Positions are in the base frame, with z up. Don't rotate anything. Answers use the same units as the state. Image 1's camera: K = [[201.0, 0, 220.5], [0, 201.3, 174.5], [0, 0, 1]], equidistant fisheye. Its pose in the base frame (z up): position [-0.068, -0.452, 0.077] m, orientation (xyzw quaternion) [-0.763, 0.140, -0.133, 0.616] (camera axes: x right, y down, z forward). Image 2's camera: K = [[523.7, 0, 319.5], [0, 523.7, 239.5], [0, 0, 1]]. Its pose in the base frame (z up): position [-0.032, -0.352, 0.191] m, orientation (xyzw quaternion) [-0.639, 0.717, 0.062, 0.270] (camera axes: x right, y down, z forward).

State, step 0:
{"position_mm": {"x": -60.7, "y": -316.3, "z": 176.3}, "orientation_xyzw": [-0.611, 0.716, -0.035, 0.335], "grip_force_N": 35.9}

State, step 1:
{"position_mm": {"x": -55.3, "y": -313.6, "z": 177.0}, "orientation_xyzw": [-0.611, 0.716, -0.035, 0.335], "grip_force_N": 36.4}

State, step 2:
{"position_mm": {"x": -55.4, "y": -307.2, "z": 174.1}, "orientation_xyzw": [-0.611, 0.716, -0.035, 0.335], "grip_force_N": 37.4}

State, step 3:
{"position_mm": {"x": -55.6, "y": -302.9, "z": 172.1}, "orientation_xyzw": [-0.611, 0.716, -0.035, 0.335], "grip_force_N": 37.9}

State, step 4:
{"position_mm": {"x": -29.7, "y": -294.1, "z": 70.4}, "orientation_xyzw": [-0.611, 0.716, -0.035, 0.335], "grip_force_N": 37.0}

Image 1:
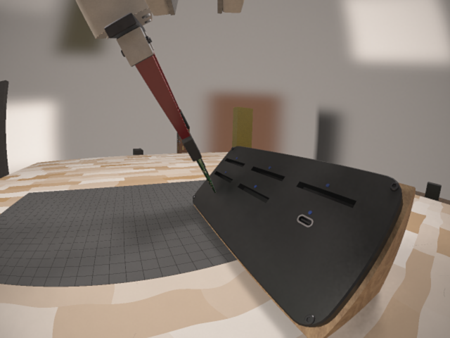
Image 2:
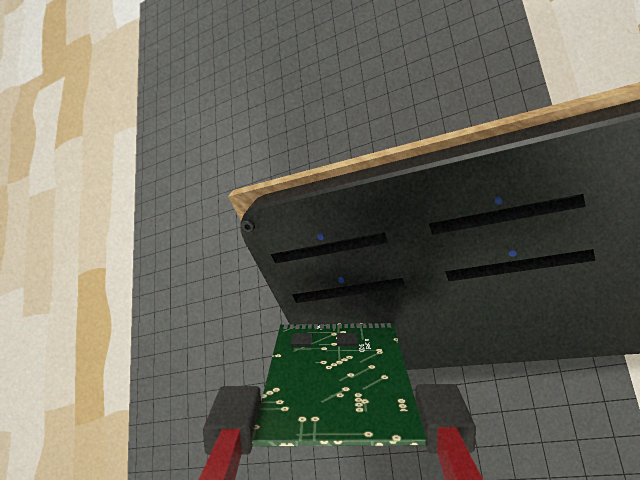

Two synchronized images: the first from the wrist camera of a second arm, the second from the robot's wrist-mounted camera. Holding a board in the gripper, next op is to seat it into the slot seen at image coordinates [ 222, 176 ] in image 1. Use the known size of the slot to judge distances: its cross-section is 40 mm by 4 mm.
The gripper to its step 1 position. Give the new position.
{"x": -55.3, "y": -313.6, "z": 177.0}
